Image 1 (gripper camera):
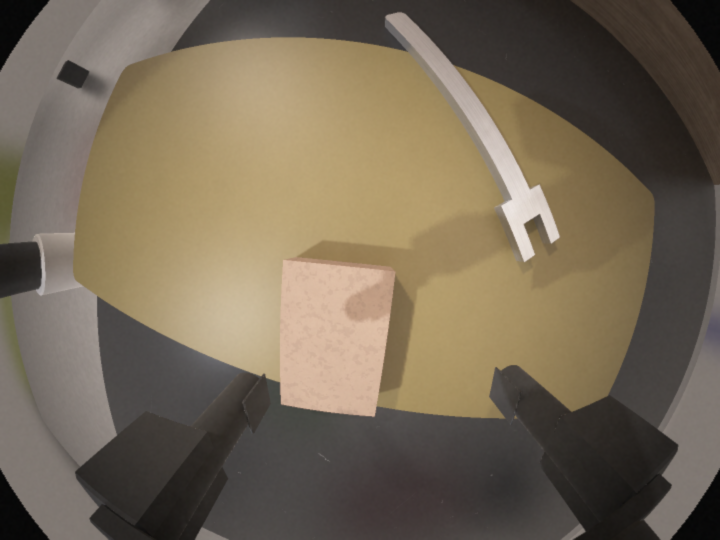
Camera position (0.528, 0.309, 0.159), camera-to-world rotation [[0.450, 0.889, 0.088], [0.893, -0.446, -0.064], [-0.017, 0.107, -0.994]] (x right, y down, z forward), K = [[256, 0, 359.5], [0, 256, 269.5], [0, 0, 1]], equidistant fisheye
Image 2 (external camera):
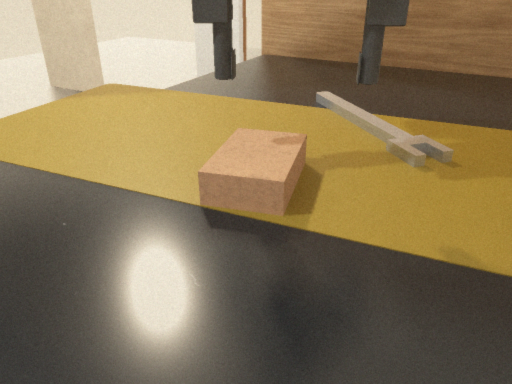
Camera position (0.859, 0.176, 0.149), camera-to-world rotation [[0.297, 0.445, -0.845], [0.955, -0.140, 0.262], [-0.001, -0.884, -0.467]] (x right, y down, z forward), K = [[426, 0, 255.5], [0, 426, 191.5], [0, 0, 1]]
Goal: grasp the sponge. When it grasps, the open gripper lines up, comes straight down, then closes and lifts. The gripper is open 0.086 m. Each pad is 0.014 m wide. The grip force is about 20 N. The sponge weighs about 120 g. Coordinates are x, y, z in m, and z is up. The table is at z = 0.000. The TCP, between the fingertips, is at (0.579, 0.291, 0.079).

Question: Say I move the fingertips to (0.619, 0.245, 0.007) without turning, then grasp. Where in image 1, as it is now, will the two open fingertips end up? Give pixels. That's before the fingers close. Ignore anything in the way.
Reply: (281, 399) and (401, 401)

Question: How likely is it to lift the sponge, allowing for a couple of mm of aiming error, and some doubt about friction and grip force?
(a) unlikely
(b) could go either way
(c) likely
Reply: a

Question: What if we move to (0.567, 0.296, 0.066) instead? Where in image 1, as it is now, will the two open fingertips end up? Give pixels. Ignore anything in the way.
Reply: (272, 346) and (481, 341)

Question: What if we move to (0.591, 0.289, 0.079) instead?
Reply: (281, 414) and (493, 405)

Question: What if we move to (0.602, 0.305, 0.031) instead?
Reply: (339, 368) and (485, 359)

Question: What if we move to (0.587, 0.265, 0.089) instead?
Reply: (225, 432) and (445, 441)
